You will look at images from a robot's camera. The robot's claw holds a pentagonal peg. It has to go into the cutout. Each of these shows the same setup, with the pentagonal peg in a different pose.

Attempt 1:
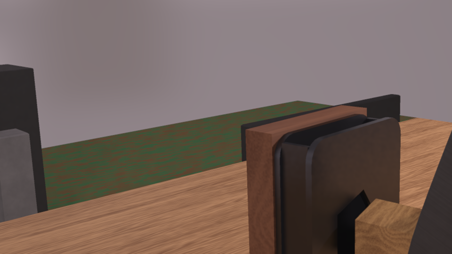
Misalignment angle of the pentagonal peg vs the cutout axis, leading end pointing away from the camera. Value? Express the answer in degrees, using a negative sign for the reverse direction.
0
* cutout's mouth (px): (356, 228)

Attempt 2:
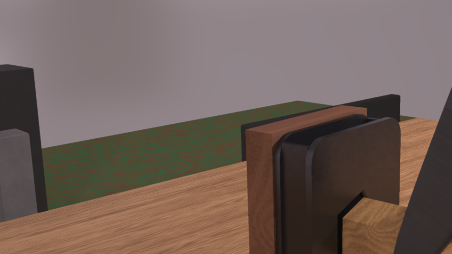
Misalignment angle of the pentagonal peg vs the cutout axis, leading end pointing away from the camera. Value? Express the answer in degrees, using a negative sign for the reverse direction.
0
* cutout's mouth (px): (356, 228)

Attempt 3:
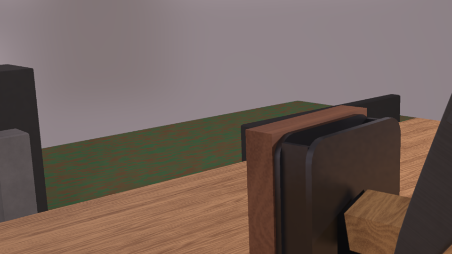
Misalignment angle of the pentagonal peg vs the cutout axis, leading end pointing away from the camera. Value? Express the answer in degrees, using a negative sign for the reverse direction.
10
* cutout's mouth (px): (356, 228)

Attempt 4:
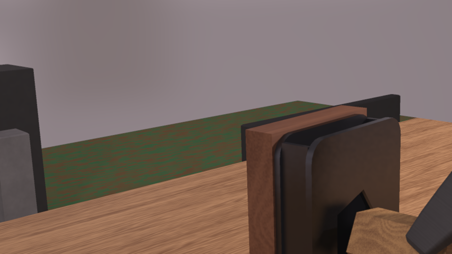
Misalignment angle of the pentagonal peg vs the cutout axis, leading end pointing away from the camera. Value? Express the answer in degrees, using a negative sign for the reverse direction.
0
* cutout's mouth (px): (356, 228)
